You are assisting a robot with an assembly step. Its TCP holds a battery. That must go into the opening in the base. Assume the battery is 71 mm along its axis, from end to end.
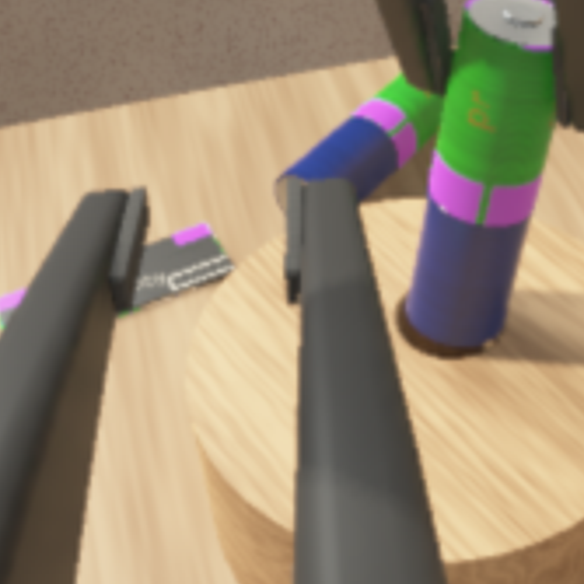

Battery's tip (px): (455, 313)
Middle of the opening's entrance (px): (450, 317)
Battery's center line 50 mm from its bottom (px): (500, 112)
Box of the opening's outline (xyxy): [397, 280, 503, 357]
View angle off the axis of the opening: 43 deg
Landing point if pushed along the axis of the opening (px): (455, 319)
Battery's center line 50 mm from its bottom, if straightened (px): (461, 123)
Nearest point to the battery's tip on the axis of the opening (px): (450, 311)
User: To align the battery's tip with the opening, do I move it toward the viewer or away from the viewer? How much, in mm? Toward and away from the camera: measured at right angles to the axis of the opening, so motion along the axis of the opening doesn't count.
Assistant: 0 mm
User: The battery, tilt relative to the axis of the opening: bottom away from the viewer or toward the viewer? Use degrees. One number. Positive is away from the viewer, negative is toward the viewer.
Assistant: -5
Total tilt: 10 deg
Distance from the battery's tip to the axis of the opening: 1 mm
